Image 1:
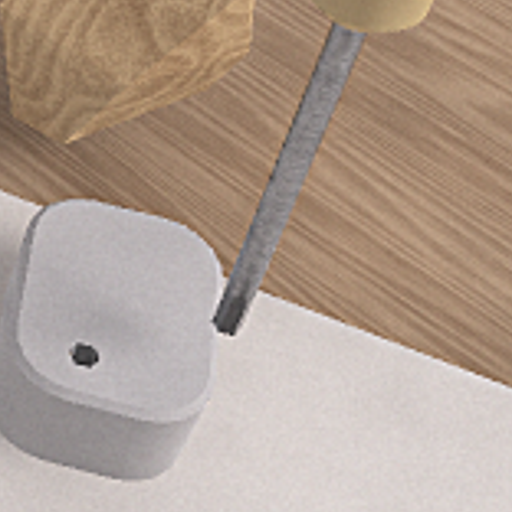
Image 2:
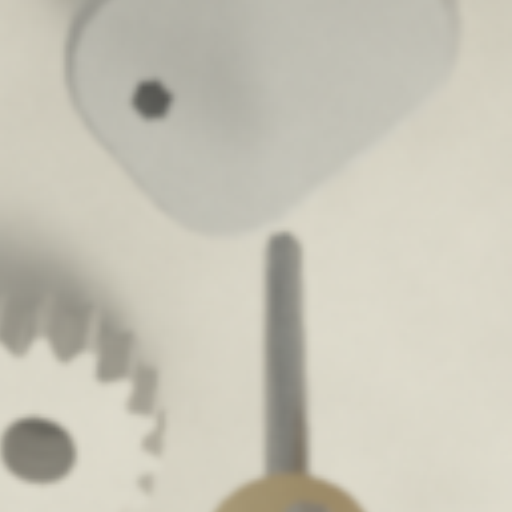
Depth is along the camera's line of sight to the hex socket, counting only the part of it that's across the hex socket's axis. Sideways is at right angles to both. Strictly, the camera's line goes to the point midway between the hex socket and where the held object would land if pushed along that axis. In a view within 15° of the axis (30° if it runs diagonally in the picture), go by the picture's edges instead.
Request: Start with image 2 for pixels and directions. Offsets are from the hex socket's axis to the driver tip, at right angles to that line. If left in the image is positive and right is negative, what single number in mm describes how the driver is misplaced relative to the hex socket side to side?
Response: -18.7 mm
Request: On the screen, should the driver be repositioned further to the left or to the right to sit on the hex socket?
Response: It should be repositioned further to the left.
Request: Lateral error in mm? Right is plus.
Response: 18.7 mm
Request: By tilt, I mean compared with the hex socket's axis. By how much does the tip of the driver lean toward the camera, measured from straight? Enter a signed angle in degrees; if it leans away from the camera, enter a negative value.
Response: -4.2°
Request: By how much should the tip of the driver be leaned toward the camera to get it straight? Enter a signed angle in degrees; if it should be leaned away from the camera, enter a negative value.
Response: 4.2°
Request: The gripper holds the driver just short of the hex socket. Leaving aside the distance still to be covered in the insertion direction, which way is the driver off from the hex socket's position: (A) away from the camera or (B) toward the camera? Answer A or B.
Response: A
